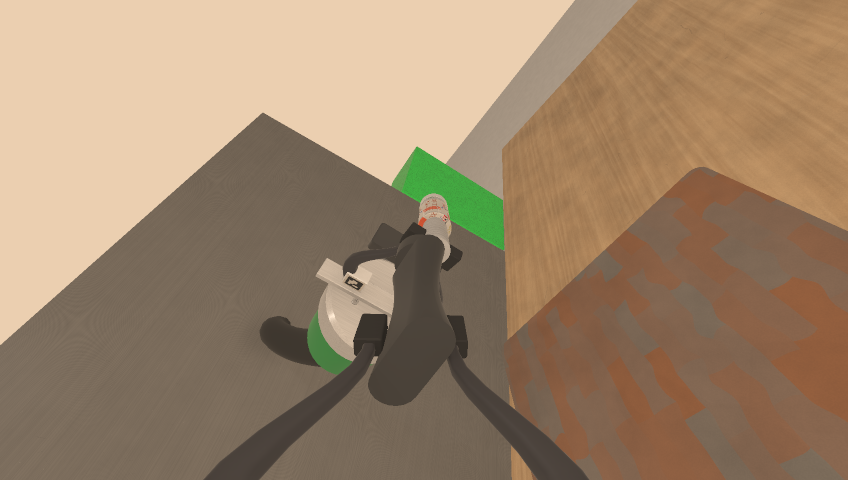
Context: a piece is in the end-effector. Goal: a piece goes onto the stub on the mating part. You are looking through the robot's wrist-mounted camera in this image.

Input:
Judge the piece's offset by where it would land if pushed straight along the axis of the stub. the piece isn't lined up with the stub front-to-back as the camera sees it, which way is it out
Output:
back, away from the camera

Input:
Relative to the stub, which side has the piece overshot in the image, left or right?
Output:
Left

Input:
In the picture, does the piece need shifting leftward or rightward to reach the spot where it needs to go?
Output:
It needs shifting rightward.
